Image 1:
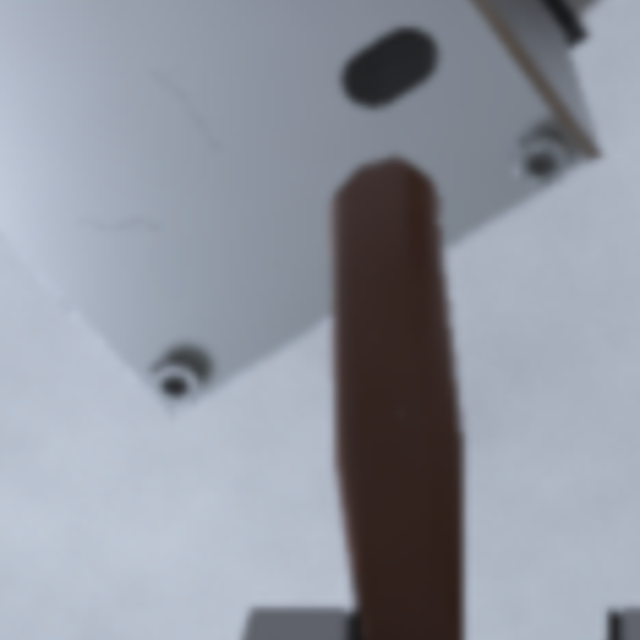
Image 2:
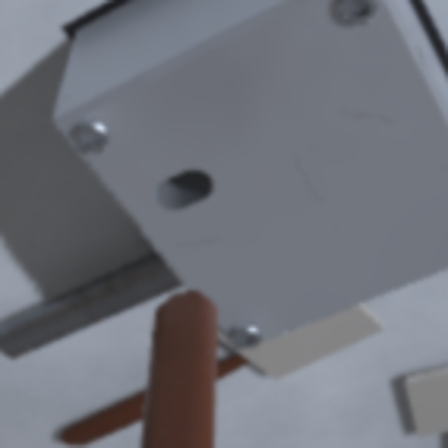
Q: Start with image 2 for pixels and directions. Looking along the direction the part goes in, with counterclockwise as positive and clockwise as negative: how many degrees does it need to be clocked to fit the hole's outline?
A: 17°

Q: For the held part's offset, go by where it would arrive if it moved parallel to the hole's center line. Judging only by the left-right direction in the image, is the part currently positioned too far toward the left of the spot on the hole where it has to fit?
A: No

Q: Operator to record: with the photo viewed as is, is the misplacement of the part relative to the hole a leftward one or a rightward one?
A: Rightward

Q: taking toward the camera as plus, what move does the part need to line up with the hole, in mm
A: +1.9 mm

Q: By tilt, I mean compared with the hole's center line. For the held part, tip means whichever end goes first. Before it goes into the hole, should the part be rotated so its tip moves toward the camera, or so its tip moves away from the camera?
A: It should be rotated so its tip moves toward the camera.

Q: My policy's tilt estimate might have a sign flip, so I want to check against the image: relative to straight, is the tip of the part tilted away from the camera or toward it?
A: The tip is tilted away from the camera.

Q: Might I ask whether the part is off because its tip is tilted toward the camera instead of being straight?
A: No
